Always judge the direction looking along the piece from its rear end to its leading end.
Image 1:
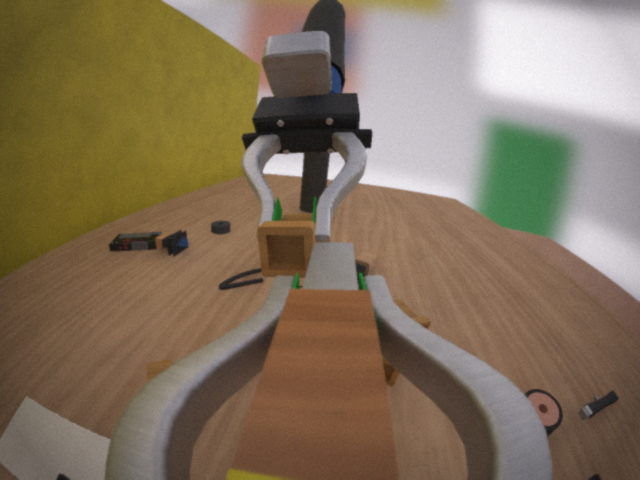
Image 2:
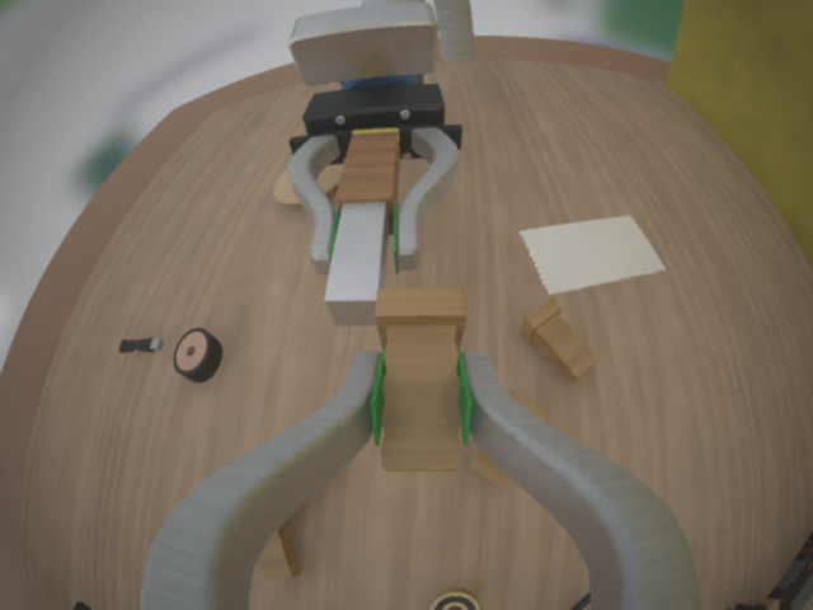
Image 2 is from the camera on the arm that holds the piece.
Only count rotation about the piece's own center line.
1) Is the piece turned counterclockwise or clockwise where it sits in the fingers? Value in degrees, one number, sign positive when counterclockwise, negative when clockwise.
0
